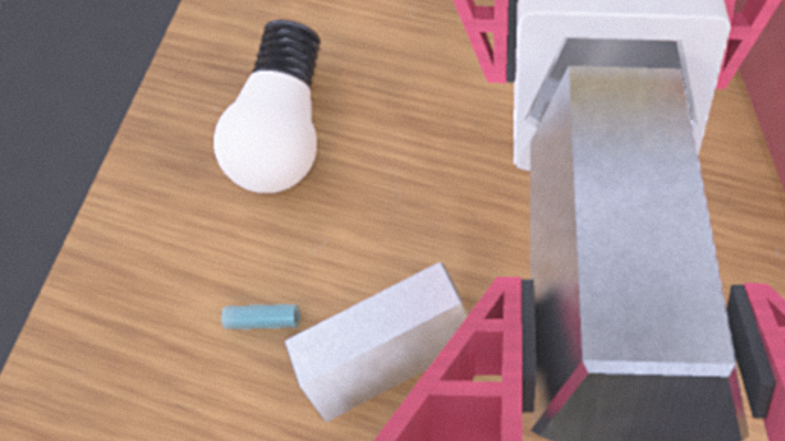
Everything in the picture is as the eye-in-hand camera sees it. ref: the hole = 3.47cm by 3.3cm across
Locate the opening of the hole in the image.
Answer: (614, 100)
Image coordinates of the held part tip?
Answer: (615, 121)
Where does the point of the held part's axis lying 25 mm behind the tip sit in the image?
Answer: (624, 212)
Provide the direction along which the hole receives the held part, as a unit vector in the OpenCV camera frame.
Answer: [0.02, -0.74, 0.67]
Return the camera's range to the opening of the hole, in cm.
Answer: 18.7 cm
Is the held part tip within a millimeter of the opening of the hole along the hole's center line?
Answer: No
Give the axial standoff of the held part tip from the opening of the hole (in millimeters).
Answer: 6.3
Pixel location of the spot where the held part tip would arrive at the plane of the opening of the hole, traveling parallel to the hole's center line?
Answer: (613, 100)
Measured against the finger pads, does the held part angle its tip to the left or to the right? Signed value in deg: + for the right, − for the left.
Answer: 0
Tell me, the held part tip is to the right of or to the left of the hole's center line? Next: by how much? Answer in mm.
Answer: 0.0 mm
